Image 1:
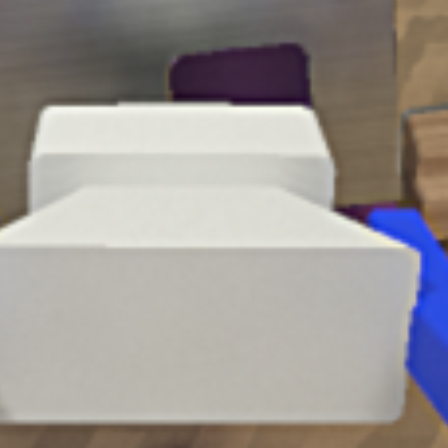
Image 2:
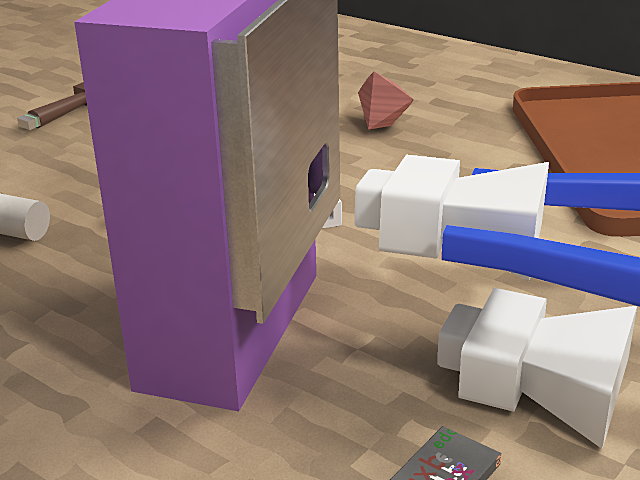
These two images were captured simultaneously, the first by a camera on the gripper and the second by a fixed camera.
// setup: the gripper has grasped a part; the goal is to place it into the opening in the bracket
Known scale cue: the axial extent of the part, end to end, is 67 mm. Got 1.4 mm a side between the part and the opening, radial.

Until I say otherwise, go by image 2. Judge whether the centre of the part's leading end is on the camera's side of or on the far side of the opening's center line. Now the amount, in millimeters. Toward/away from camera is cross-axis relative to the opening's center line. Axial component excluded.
11 mm to the camera's side

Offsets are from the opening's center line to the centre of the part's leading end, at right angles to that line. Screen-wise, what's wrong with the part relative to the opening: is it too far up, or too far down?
It's too far down on the screen.

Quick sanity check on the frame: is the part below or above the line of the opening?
Below

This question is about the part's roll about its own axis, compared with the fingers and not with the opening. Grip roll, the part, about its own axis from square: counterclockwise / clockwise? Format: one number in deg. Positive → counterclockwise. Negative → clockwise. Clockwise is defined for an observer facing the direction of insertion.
-1

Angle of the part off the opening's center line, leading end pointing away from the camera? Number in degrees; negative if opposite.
-1

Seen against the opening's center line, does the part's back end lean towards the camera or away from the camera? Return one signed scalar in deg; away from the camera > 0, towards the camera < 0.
1

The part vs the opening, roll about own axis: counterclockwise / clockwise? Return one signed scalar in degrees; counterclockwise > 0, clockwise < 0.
-8

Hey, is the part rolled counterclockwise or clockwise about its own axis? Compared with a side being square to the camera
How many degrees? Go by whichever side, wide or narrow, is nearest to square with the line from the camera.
21 degrees counterclockwise

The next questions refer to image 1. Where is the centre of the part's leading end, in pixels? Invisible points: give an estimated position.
(175, 147)

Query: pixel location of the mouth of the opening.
(241, 99)

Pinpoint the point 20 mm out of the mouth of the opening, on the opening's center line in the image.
(248, 136)

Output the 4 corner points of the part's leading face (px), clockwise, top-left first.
(110, 104), (242, 105), (238, 189), (111, 189)

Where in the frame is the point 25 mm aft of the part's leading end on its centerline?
(179, 205)

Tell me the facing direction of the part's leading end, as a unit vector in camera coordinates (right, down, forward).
[-0.01, -0.46, 0.89]

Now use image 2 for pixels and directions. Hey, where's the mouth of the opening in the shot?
(319, 176)

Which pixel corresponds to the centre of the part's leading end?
(362, 197)

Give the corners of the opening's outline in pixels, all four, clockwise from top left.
(328, 140), (329, 183), (309, 213), (308, 168)

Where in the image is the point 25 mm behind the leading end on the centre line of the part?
(427, 205)

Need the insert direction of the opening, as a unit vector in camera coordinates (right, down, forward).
[-0.96, -0.13, 0.26]

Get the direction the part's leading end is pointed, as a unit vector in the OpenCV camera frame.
[-0.96, -0.13, 0.25]

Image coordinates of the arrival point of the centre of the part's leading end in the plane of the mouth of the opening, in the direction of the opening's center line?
(309, 190)

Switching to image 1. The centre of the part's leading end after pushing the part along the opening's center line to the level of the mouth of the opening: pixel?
(174, 107)
